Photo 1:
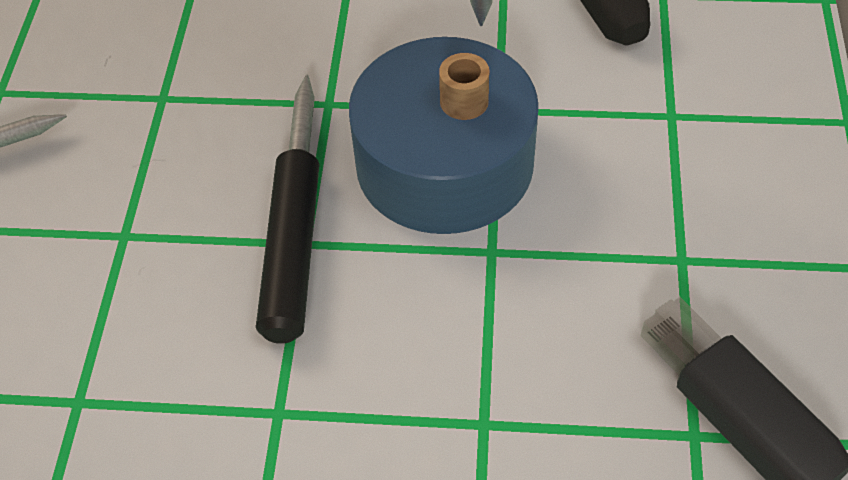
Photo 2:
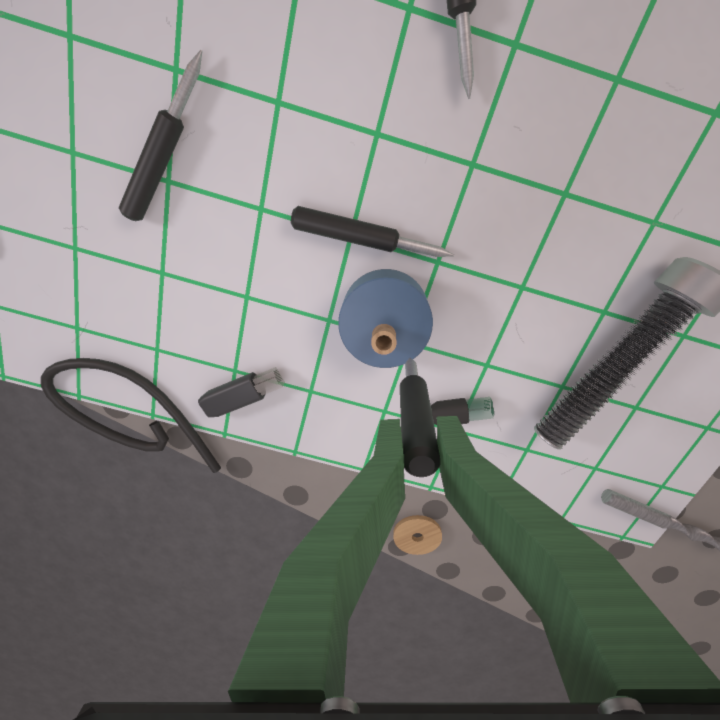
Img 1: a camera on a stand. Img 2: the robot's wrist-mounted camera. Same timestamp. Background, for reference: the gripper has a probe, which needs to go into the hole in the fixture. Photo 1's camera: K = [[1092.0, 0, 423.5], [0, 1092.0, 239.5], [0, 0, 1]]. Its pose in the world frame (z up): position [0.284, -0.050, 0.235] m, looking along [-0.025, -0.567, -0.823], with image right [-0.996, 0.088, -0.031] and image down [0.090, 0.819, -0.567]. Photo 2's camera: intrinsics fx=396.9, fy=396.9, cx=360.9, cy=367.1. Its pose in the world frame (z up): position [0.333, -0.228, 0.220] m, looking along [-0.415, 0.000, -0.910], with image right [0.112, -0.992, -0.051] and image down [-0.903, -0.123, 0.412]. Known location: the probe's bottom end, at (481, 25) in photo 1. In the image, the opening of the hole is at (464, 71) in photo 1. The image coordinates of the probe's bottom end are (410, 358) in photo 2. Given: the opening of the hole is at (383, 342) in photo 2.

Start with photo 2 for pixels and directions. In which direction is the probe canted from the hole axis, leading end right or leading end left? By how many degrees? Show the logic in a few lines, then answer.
Leading end at (410, 358)
50 mm back along its center line: (415, 408)
If it were straight, that would be at (417, 409)
The difference has a component of 2.4 px left
At about 2.62 px/mm, that's 2.4 / 2.62 = 0.9 mm
Its back end leans asin(0.9 / 50) = 1° that way, so its leading end points right
Answer: Right, 1 degree

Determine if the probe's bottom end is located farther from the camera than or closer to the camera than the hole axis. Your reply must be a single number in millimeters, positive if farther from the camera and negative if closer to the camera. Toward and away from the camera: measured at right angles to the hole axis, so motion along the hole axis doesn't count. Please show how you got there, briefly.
Photo 2: leading end at (410, 358), hole at (383, 342)
Photo 1: leading end at (481, 25), hole at (464, 71)
Let g be the gap along the axis, d the offset away from photo 2's camera, and s the offset to the right in photo 2
s ≈ 12.3 mm
In photo 2 it looks 7.7 mm out along the axis: 0.35 g + 0.93 d - 0.08 s = 7.7
In photo 1 it looks 11.6 mm out along the axis: 0.69 g + 0.24 d + 0.69 s = 11.6
Solving: g = 1.5 mm, d = 8.8 mm
Answer: 8.8

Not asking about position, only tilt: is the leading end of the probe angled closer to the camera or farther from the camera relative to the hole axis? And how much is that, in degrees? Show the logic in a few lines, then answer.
If it were straight, the probe would be seen about 23° from end-on
It's seen about 23° from end-on
Its back end leans 23 - 23 = 0°
Answer: 0 degrees

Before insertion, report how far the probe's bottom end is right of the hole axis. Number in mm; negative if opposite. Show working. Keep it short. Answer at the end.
Leading end at (410, 358), hole at (383, 342)
Gap along the axis ≈ 1.5 mm
Pushed straight in, it lands at (409, 357)
Its miss has a component of 24.7 px right
Scale that way ≈ 2.01 px/mm
Offset = 24.7 / 2.01 = 12.3 mm
Answer: 12.3
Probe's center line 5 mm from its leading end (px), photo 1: (481, 10)
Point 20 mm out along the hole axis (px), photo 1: (464, 11)
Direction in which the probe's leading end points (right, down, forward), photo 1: [0.04, 0.55, 0.83]
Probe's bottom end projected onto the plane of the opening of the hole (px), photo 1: (481, 29)
